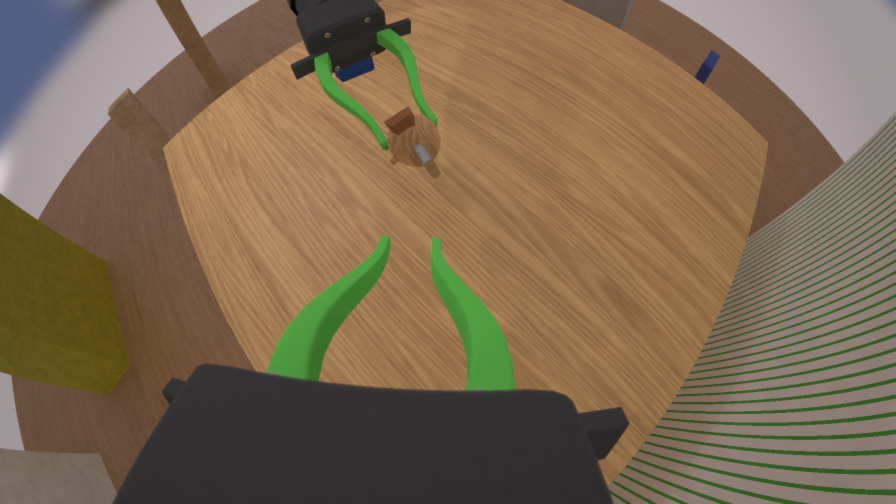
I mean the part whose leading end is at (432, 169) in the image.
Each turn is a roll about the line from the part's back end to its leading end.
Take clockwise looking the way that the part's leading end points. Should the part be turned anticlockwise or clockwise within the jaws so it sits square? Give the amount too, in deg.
Anticlockwise, 16.1 deg
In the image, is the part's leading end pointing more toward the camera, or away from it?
Toward
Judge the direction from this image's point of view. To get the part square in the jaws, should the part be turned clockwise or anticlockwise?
Clockwise
